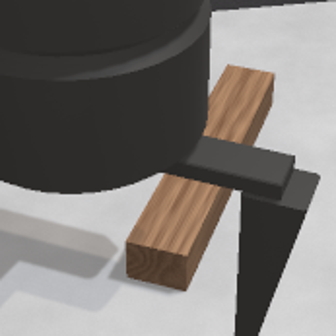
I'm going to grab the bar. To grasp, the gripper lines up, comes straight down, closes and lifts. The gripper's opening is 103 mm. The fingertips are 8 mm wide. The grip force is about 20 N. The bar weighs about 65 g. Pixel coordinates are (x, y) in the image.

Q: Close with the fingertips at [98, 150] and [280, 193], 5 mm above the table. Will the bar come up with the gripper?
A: Yes.
